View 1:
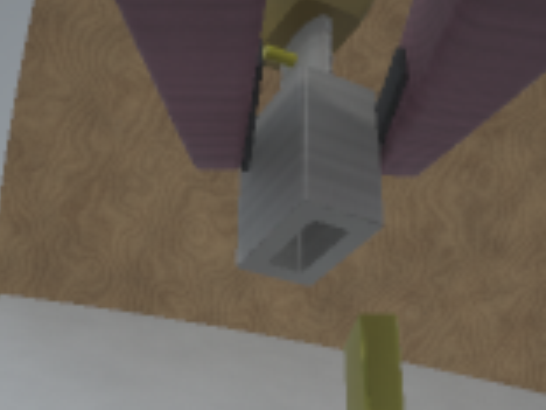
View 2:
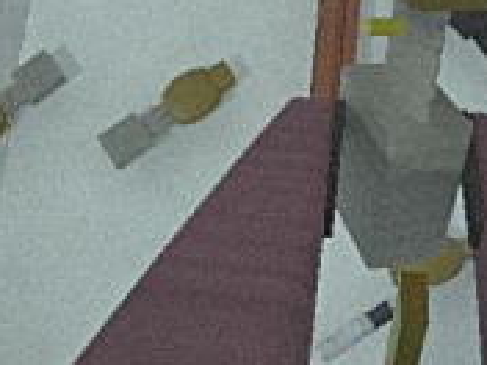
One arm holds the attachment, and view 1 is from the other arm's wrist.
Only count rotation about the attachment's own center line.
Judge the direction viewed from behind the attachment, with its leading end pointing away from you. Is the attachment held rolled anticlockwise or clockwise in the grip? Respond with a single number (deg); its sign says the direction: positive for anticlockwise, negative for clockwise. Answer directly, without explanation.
+22
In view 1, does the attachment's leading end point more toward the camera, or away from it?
toward
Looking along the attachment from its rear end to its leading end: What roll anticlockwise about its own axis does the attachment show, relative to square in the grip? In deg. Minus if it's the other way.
+22
